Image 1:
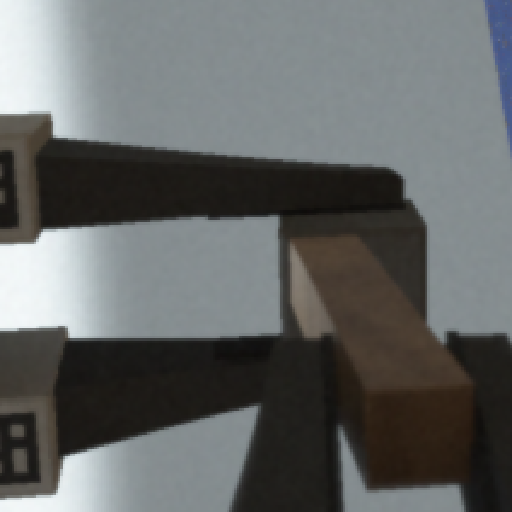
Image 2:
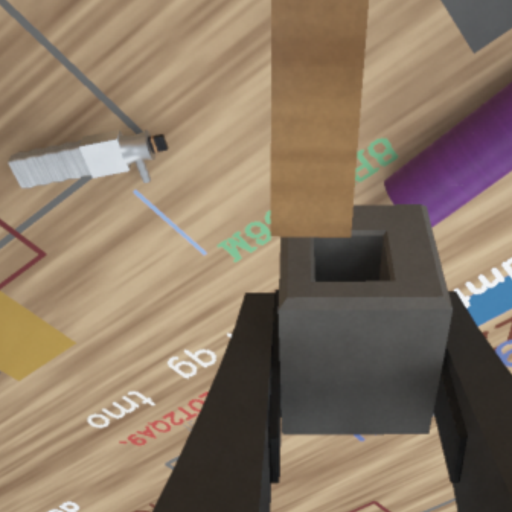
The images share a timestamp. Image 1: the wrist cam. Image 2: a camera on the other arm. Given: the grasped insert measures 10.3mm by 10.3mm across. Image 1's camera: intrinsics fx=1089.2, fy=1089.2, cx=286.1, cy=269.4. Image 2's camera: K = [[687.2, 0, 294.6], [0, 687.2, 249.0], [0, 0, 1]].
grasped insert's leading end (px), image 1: (323, 269)
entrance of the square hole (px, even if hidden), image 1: (343, 293)
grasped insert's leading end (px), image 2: (309, 218)
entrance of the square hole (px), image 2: (350, 254)
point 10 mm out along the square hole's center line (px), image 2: (353, 198)
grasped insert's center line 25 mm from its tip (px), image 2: (317, 29)
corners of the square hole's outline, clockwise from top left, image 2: (313, 232), (383, 232), (391, 278), (315, 278)
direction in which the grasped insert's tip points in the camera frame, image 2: [-0.02, 0.84, 0.53]
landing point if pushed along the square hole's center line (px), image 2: (309, 269)
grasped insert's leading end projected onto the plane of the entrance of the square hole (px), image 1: (322, 256)
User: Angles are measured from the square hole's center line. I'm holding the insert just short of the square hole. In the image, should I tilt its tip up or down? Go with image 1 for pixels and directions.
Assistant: Down
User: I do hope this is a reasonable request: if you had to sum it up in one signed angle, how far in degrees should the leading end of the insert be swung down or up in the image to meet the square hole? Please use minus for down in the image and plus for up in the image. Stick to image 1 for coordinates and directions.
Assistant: -2°
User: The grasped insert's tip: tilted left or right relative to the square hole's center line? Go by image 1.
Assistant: left
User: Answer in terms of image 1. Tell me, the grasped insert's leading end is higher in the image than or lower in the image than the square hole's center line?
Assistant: higher
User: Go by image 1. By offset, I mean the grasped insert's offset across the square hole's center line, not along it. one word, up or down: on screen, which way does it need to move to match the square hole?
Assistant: down
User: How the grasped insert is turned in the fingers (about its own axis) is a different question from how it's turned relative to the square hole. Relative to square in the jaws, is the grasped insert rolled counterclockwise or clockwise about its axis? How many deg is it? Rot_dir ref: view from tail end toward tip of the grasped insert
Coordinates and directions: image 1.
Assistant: 0°
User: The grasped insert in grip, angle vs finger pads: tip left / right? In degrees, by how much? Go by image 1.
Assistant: left, 7°
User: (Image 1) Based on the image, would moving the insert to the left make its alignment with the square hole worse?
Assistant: Yes
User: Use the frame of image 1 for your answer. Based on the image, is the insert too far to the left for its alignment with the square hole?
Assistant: Yes
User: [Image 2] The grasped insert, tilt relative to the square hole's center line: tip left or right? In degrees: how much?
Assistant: left, 1°
